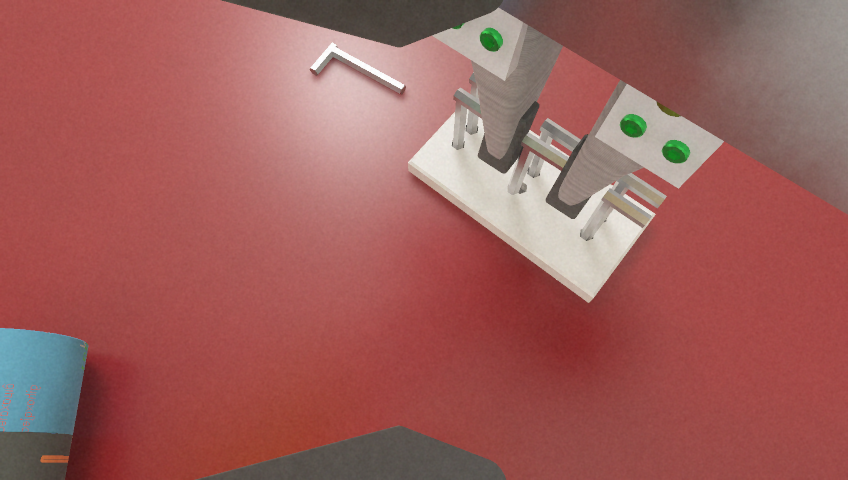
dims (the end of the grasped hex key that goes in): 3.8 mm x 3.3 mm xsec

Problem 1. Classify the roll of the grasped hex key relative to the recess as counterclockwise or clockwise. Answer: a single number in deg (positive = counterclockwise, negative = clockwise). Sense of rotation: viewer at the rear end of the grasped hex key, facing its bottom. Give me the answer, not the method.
3
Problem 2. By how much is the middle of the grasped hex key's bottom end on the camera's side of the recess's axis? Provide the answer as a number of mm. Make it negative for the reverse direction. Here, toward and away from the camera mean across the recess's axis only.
2.7
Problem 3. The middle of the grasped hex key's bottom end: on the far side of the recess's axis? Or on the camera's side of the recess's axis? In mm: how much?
2.7 mm to the camera's side
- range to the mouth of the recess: 18.4 cm
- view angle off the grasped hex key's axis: 25°
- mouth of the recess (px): (520, 187)
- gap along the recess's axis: 2.5 mm
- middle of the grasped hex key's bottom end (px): (512, 189)
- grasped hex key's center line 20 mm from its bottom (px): (524, 160)
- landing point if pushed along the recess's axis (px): (511, 193)
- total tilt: 2°
